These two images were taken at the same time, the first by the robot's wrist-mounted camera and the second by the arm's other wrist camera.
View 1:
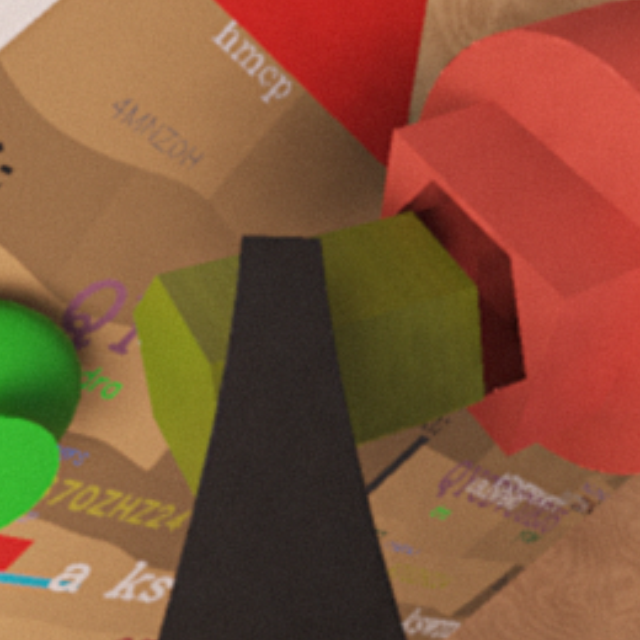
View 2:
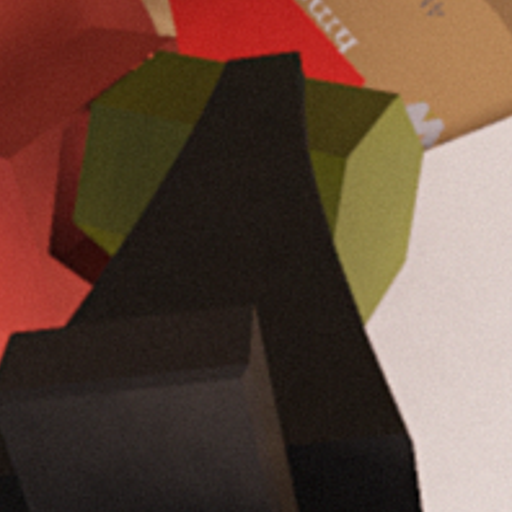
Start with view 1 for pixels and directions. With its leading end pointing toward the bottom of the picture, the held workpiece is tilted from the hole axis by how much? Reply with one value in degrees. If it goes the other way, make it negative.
+5

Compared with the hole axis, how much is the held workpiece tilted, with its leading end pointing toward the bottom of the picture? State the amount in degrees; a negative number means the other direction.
+5

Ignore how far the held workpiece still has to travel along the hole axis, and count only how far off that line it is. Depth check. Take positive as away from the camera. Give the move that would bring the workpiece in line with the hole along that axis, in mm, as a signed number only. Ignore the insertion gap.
-5.2

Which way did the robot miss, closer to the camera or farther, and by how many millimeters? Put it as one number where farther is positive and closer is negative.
+5.2 mm

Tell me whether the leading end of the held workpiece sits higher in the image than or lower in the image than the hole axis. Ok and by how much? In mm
lower, 1.9 mm

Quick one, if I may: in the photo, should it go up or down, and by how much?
Up, 1.9 mm

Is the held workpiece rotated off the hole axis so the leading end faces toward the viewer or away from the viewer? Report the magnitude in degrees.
away, 2°

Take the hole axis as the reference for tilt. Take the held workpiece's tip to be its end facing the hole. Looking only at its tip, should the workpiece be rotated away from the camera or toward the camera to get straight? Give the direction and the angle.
Toward the camera, 2°
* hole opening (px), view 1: [451, 295]
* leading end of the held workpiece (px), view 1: [420, 320]
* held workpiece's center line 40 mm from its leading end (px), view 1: [189, 390]
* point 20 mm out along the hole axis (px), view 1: [342, 339]
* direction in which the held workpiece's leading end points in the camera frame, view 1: [0.88, -0.26, 0.40]
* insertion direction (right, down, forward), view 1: [0.86, -0.34, 0.37]
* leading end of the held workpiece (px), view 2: [142, 158]
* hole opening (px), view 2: [125, 186]
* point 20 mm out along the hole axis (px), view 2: [225, 208]
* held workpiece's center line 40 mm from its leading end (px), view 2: [368, 212]
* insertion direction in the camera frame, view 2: [-0.86, -0.10, 0.49]
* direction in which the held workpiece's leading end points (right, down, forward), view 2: [-0.89, -0.15, 0.43]
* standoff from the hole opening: 3.8 mm
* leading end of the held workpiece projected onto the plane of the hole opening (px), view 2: [124, 154]
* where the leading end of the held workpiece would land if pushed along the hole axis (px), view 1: [440, 313]
